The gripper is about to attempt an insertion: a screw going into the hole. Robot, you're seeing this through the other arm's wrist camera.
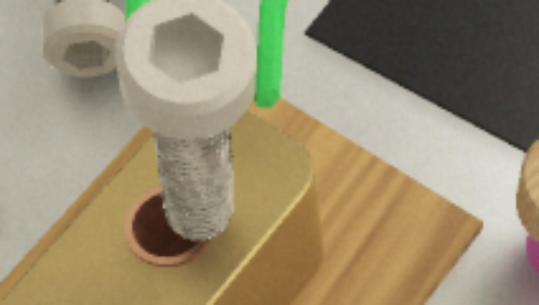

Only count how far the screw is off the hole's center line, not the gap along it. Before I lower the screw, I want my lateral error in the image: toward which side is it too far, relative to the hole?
The right.
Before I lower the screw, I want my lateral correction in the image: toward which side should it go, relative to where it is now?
The left.
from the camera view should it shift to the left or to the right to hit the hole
to the left
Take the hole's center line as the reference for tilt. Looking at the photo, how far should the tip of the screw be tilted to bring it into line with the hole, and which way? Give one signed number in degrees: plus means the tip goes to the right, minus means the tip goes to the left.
5°
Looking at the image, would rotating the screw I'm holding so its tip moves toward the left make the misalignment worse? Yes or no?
Yes
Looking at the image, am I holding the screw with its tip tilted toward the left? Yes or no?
Yes
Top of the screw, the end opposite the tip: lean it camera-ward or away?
Away
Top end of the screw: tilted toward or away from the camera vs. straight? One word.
toward
